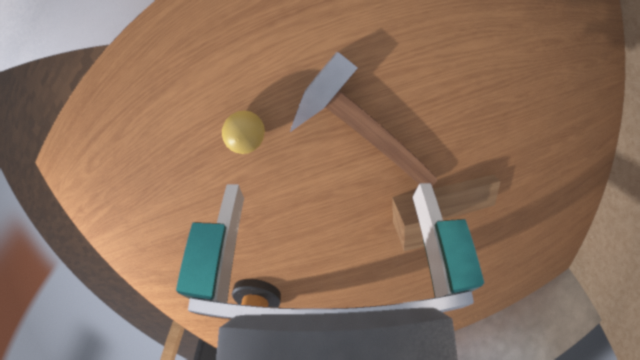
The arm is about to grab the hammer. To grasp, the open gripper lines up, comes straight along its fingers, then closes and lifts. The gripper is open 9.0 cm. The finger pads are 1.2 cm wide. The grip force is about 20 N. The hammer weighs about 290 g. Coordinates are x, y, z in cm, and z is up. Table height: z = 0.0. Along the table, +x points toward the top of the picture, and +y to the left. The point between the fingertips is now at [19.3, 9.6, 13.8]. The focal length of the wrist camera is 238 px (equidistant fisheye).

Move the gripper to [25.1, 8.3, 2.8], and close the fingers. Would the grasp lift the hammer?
No.

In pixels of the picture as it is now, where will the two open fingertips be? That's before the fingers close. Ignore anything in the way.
[286, 60] and [391, 63]
